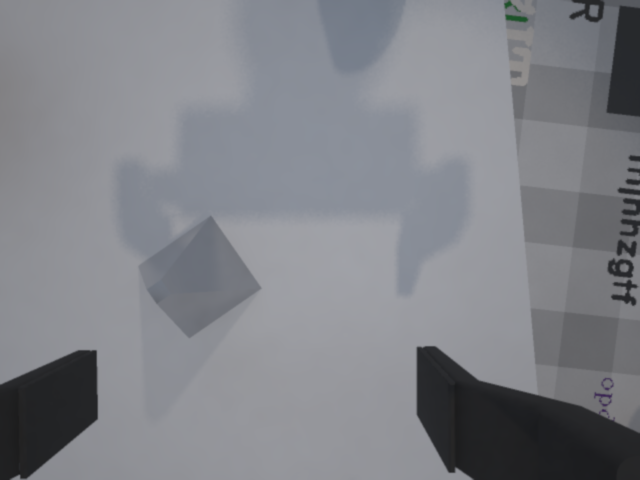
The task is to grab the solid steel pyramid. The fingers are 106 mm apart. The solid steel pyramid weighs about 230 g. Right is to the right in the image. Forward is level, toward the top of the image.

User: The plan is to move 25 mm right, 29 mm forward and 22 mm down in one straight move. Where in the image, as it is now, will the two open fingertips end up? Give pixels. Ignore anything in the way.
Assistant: (197, 285) and (462, 283)

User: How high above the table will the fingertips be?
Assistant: 28 mm

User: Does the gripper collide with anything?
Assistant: Yes.
